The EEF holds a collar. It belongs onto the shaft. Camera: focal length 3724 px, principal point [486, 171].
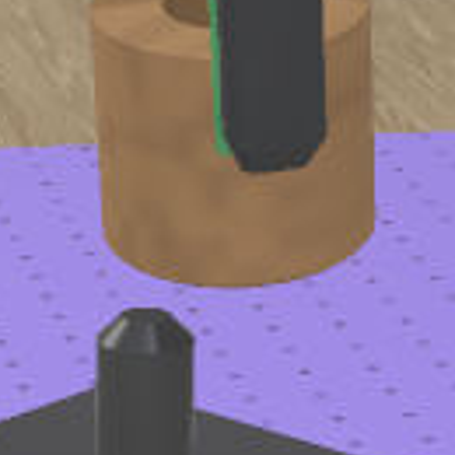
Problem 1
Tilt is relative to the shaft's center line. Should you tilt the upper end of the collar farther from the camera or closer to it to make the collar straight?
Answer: farther
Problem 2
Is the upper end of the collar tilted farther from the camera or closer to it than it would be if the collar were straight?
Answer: closer
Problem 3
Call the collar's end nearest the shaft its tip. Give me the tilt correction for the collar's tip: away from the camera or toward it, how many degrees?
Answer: Toward the camera, 10°
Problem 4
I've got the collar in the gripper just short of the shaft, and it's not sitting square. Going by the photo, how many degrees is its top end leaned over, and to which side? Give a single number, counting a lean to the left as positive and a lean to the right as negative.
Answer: 3°
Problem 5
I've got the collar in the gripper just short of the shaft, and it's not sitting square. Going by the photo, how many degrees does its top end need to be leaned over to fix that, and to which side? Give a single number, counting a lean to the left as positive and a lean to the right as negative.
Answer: -3°
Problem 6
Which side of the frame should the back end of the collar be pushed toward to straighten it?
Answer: Right
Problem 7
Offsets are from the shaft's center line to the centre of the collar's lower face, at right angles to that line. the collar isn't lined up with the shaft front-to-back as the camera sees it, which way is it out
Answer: forward, toward the camera
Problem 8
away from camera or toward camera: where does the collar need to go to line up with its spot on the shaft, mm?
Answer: away from camera, 4 mm
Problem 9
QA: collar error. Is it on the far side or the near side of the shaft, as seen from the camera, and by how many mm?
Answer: Near side, 4 mm
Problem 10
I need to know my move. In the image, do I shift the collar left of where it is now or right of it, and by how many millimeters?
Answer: Left of it, 6 mm
